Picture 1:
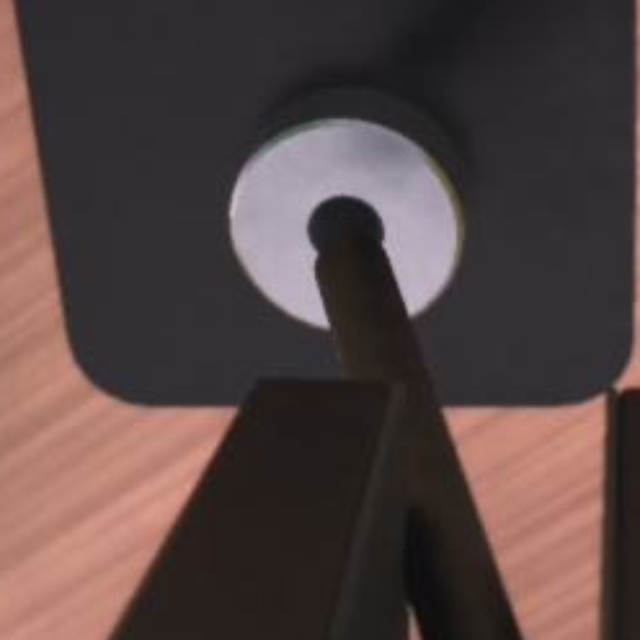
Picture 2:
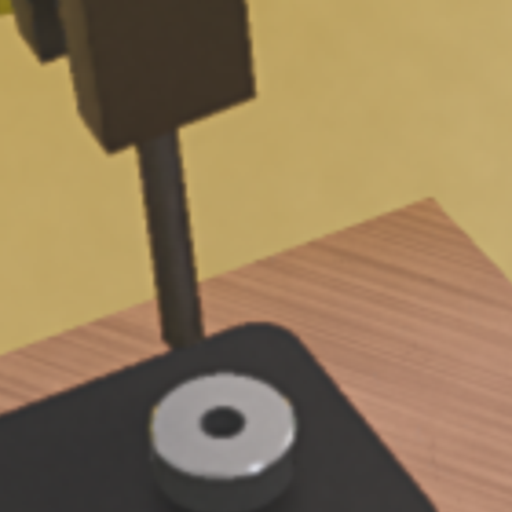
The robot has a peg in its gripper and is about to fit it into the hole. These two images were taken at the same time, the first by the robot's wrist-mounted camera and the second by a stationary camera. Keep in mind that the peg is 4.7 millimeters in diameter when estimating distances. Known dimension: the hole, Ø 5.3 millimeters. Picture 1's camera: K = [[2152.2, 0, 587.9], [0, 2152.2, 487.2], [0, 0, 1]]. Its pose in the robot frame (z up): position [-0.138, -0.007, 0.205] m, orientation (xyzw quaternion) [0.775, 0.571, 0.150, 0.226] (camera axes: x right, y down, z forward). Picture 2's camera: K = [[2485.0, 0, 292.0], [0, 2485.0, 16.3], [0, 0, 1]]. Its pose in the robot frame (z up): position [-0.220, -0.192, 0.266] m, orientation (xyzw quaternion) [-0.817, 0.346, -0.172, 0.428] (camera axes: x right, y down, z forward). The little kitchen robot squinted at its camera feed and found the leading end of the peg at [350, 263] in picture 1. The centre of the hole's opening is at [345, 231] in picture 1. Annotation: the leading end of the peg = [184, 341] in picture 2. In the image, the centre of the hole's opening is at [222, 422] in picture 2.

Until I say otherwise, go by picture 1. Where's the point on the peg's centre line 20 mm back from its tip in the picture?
[403, 428]
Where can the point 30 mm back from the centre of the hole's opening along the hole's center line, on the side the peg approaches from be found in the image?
[281, 454]
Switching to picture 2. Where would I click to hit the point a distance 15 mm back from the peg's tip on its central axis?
[167, 216]
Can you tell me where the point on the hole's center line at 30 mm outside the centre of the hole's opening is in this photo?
[213, 213]
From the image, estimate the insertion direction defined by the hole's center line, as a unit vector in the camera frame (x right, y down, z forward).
[0.02, 0.82, 0.57]
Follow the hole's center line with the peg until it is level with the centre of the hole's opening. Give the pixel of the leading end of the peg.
[188, 421]
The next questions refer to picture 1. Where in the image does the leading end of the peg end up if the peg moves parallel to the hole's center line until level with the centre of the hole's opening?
[371, 187]
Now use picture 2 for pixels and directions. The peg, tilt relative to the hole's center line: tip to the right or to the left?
right
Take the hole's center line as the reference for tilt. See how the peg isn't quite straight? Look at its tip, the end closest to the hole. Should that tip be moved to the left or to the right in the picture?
Left
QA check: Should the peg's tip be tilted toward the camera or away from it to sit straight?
The tip should be tilted 15° away from the camera.
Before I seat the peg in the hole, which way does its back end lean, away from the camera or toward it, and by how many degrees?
Away from the camera, by 15 degrees.
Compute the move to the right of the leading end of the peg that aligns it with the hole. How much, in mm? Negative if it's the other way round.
3.7
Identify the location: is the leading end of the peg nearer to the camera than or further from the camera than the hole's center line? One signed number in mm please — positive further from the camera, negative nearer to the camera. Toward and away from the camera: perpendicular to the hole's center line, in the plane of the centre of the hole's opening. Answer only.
0.5
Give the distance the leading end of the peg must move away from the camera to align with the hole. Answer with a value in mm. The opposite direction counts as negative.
-0.5
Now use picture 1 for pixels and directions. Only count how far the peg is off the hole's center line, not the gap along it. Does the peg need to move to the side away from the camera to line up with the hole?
Yes
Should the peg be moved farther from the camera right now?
Yes
